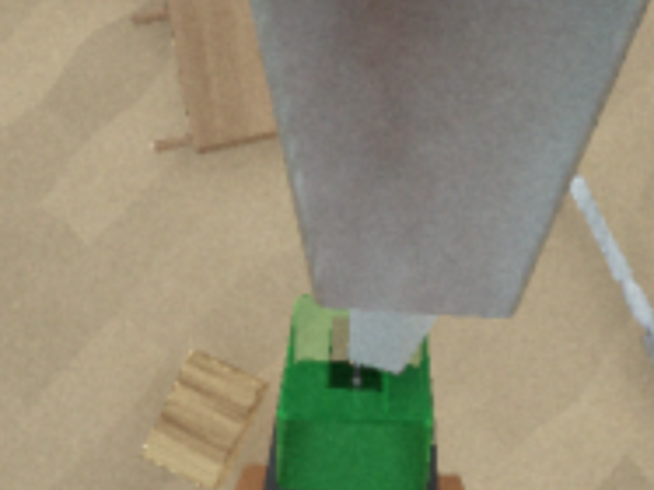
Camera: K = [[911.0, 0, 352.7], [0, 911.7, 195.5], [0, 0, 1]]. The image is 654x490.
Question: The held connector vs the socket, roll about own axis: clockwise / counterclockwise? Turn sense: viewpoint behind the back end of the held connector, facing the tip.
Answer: clockwise
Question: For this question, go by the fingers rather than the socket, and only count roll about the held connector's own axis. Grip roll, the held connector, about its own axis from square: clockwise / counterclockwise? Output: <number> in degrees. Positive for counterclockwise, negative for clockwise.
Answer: -22
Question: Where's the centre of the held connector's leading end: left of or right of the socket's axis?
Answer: right
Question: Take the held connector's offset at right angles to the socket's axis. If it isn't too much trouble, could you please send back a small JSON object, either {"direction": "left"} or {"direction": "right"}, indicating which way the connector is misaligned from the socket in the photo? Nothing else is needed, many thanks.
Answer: {"direction": "right"}
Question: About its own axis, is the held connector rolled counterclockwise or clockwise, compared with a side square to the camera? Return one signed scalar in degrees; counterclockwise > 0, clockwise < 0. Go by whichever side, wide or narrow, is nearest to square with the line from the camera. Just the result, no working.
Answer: -20
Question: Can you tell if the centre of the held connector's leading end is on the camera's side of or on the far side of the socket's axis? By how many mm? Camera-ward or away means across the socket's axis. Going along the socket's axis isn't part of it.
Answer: 0 mm
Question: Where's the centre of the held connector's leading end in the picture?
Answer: (395, 337)
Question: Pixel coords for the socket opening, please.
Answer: (358, 351)
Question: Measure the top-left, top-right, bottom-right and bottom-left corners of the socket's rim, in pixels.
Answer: (332, 316), (387, 319), (387, 391), (325, 388)
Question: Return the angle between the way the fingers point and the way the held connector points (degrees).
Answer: 2°
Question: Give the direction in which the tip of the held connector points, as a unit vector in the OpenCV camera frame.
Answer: [-0.03, 0.90, 0.43]
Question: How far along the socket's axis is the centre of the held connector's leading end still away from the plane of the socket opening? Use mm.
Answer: 2 mm
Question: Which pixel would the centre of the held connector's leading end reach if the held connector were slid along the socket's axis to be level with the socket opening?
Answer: (394, 354)
